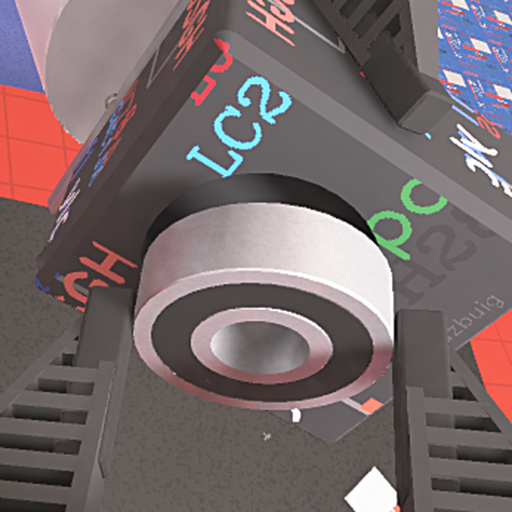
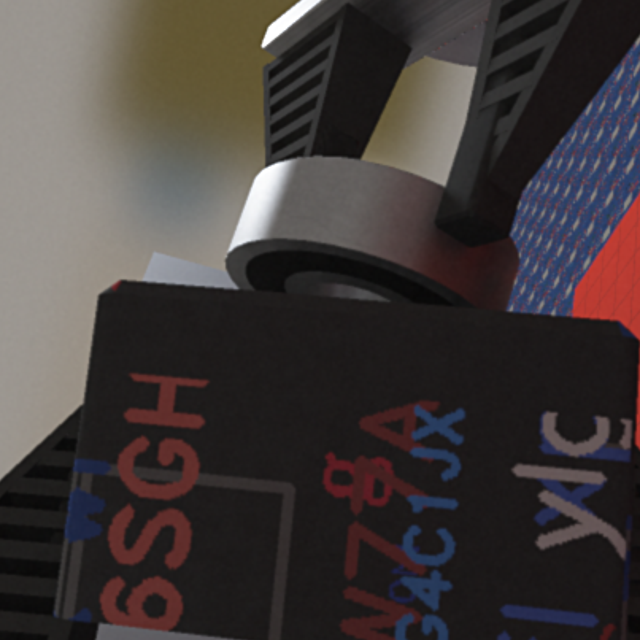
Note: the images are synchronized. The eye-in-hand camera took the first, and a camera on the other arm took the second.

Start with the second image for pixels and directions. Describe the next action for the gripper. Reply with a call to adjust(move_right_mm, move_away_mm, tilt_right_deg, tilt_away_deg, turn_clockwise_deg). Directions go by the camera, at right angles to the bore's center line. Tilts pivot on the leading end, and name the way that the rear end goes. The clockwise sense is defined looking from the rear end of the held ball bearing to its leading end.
adjust(2.7, 0.5, -12, -6, 0)
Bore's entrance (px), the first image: (258, 275)
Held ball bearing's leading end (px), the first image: (264, 285)
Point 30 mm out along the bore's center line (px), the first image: (253, 401)
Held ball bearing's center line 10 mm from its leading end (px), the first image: (261, 334)
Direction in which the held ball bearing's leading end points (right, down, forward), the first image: [0.13, -0.80, 0.58]
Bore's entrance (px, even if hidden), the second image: (372, 348)
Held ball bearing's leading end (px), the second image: (357, 307)
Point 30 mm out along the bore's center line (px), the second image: (390, 157)
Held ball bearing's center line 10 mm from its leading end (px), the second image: (377, 248)
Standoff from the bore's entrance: 6 mm
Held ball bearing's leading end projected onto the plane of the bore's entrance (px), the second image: (354, 345)
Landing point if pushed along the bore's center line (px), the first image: (265, 264)

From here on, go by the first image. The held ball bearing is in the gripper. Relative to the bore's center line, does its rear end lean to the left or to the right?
Left

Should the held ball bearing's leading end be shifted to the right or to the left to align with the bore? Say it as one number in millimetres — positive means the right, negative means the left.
-1

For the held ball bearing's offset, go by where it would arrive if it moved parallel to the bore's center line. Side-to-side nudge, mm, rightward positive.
-1 mm
